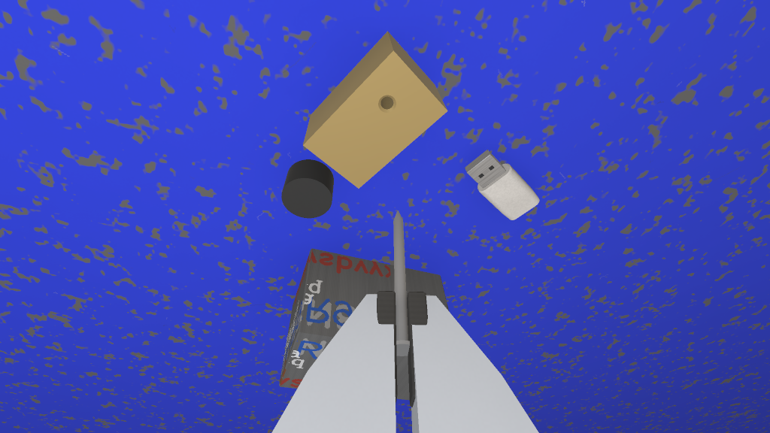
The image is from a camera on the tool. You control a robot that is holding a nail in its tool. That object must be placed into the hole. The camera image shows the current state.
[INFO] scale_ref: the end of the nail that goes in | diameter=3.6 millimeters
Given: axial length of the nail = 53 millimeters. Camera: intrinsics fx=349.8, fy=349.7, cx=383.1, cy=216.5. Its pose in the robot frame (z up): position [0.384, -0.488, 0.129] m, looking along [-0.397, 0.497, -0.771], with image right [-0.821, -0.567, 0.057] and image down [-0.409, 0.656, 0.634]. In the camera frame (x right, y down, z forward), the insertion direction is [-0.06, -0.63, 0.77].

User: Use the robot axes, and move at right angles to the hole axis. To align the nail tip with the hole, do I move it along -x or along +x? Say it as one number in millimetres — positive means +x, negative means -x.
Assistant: 26.3
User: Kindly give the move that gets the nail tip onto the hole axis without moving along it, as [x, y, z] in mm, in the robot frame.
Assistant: [26.3, -30.8, 0.0]
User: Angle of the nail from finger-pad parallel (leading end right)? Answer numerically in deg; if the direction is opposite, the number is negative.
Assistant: 0
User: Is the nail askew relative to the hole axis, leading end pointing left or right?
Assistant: right
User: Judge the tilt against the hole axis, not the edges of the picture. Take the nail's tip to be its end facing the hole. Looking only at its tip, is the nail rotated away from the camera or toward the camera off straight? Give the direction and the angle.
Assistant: Toward the camera, 6°
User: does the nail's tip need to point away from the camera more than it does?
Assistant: yes
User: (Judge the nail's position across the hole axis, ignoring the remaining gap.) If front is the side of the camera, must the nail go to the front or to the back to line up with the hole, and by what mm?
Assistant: To the front, 40.4 mm.
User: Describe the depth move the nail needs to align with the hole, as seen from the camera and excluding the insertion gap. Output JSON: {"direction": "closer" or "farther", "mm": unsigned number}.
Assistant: {"direction": "closer", "mm": 40.4}
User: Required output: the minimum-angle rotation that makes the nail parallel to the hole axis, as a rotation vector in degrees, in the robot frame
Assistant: [7, 1, 0]
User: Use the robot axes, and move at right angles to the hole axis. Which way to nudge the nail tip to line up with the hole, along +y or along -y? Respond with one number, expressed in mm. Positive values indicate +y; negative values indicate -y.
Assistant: -30.8
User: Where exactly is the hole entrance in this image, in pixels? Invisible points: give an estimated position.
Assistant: [387, 104]
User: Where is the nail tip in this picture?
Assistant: [397, 211]
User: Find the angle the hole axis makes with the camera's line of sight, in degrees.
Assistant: 22
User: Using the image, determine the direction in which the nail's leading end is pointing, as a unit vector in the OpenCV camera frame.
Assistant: [0.01, -0.72, 0.70]
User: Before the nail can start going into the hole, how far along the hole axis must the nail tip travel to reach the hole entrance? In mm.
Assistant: 2.4 mm
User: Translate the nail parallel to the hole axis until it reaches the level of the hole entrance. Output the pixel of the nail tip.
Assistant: [397, 207]
